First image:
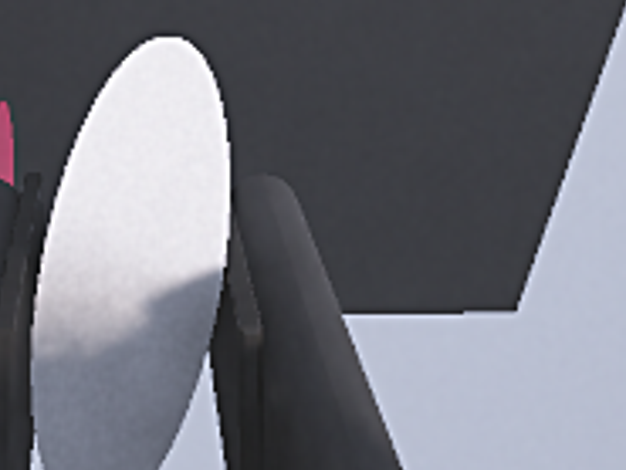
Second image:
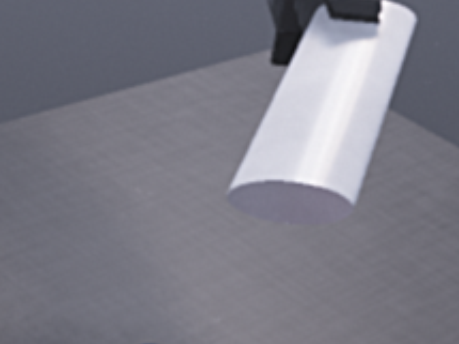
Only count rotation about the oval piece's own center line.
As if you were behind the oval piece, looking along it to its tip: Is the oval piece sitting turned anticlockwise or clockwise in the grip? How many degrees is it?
clockwise, 12 degrees
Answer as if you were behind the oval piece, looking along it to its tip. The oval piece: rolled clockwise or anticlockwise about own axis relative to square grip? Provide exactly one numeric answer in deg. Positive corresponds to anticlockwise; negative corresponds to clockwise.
-12
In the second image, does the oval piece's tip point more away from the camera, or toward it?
toward
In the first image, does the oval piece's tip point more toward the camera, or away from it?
away
